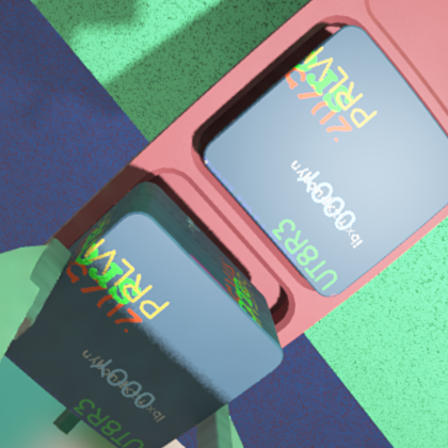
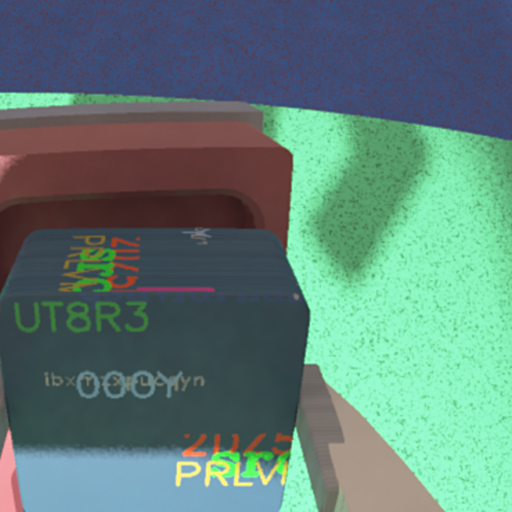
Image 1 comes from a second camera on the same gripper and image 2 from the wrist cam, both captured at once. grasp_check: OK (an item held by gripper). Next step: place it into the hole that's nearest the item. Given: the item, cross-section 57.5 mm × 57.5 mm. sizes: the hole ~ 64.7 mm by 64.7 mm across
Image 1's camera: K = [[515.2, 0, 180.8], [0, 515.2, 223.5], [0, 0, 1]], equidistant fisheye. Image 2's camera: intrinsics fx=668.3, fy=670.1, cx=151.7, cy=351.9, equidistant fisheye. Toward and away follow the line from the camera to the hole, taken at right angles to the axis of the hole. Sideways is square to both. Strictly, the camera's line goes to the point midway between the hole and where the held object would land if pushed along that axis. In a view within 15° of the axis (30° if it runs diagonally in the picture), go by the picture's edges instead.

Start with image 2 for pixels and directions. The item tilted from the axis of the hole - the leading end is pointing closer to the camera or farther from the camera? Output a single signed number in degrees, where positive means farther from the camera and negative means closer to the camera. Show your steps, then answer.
If it were straight, the item would be seen about 29° from end-on
It's seen about 31° from end-on
Its rear end leans 31 - 29 = 2° farther from the camera, so its leading end points closer to the camera
=> -2

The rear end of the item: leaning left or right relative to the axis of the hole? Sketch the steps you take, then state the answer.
Leading end at (152, 341)
30 mm back along its center line: (152, 419)
If it were straight, that would be at (171, 412)
The difference has a component of 20.2 px left
At about 5.05 px/mm, that's 20.2 / 5.05 = 4.0 mm
Its rear end leans asin(4.0 / 30) = 8° that way, so its leading end points right
=> Left
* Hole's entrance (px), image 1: (163, 298)
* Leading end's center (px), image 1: (145, 301)
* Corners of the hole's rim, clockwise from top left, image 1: (37, 285), (168, 162), (300, 309), (160, 409)
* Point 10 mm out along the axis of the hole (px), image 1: (158, 310)
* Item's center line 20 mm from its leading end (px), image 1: (140, 332)
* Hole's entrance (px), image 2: (126, 325)
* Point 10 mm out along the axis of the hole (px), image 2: (130, 344)
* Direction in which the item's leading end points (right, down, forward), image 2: [0.00, -0.53, 0.85]
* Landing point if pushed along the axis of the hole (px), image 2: (146, 321)
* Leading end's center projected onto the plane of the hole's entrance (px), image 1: (151, 288)
